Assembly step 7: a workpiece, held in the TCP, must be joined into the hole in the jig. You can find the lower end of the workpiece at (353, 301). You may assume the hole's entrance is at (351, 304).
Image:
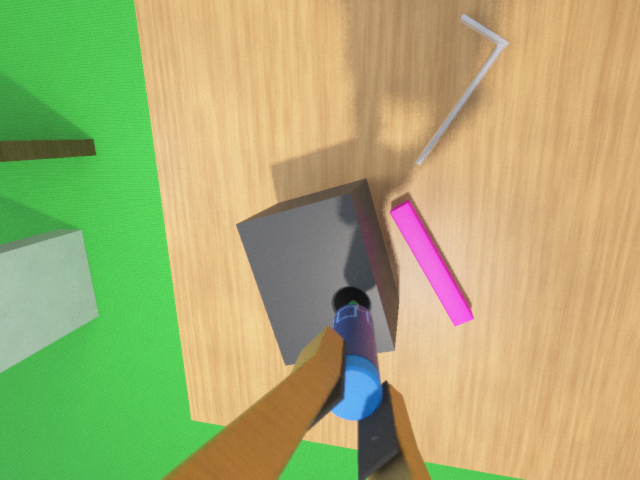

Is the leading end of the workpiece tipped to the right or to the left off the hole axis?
left
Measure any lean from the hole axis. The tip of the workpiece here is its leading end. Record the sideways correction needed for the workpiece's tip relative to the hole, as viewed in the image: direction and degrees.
Right, 6.0°
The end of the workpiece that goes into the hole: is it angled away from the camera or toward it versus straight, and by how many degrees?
Away from the camera, 8.9°
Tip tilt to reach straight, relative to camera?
8.9° toward the camera.
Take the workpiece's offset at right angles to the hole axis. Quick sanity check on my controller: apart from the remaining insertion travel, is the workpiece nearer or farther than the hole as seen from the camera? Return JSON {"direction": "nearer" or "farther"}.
{"direction": "nearer"}
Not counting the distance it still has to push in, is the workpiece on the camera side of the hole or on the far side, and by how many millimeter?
On the camera side, 2.4 mm.
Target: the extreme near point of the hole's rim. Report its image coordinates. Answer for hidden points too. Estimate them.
(357, 289)
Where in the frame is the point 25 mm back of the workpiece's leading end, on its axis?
(353, 318)
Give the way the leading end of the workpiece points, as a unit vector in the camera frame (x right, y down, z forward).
[0.09, -0.16, 0.98]
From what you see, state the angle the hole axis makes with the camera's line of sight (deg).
27.0
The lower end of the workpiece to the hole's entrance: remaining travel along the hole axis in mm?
0.3 mm
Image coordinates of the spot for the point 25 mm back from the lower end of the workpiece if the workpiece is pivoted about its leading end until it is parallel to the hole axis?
(345, 323)
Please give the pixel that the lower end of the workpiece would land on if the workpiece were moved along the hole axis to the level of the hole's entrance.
(353, 301)
